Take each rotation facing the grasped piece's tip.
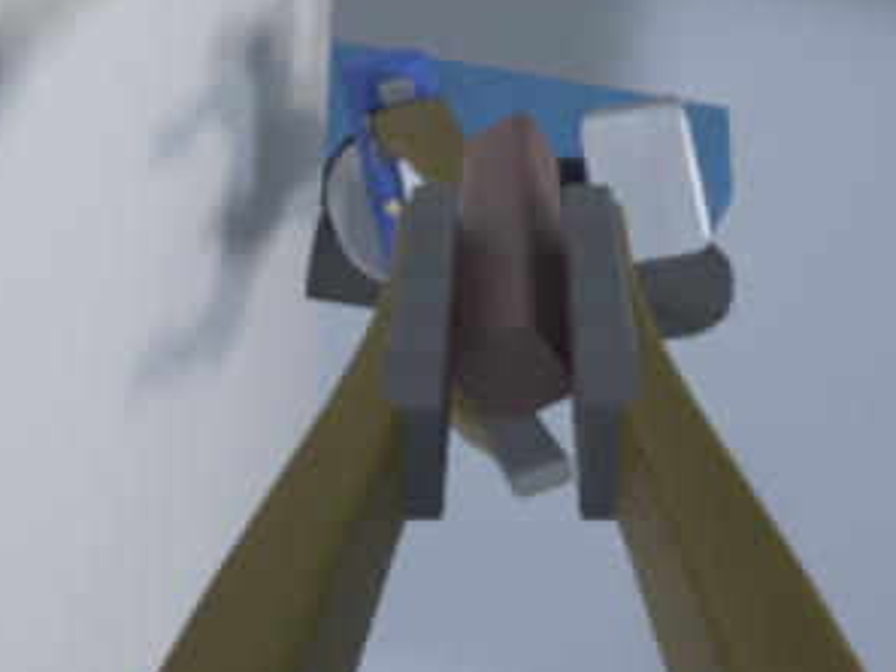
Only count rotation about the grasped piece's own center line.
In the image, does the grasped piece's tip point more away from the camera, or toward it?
Away
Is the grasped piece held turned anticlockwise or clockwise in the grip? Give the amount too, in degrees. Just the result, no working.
Clockwise, 31°
